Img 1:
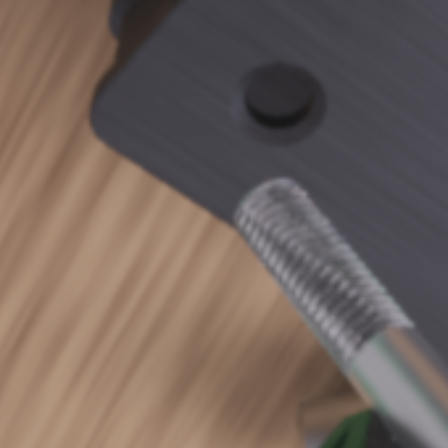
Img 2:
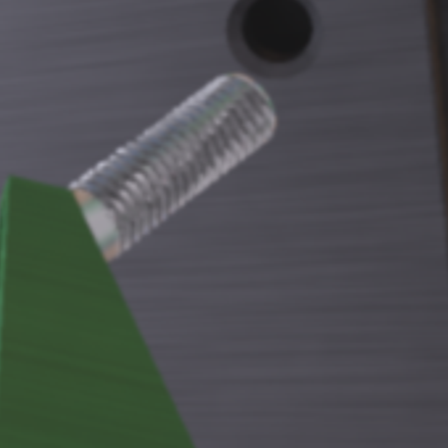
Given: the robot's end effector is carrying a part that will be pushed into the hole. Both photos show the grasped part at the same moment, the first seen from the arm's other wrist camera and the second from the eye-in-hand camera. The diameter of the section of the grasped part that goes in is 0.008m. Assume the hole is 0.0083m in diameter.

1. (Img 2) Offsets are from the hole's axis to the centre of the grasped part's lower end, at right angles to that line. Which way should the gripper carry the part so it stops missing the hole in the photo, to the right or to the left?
It should carry it to the left.
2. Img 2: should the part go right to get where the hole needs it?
no
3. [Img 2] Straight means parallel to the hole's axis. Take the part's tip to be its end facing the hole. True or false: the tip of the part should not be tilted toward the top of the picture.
True
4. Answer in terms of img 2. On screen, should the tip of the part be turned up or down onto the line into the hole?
down
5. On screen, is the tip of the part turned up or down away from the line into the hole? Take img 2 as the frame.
up
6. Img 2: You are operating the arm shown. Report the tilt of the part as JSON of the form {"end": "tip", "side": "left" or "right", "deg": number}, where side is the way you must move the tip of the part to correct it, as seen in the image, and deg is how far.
{"end": "tip", "side": "left", "deg": 26}
